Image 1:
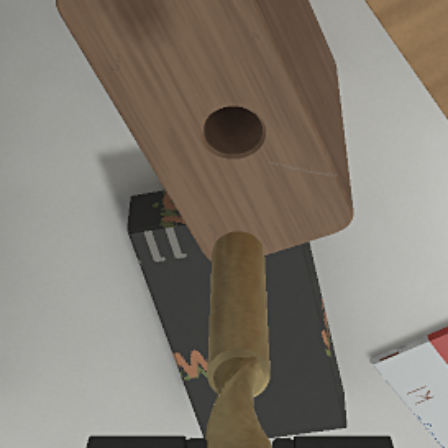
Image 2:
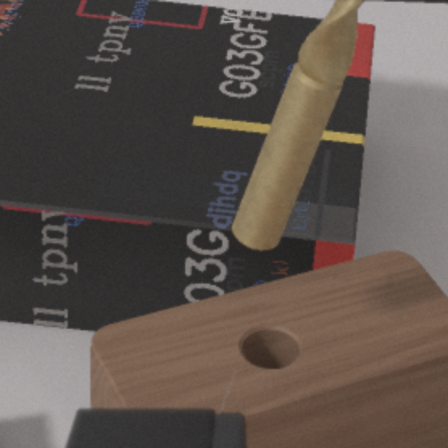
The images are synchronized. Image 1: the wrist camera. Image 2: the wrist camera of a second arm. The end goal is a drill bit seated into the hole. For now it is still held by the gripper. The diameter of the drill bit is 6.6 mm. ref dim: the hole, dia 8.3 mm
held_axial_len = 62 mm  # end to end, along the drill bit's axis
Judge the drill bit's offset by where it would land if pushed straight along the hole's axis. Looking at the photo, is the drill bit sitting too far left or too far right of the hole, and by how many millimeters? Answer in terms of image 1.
Too far right, 0.8 mm

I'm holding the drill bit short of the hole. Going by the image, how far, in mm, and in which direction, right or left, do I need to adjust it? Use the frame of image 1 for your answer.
0.8 mm, left

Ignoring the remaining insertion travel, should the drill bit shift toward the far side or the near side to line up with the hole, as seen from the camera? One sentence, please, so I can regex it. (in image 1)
It should shift toward the near side.

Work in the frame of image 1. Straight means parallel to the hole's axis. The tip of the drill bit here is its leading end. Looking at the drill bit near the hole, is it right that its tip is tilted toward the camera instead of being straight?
No
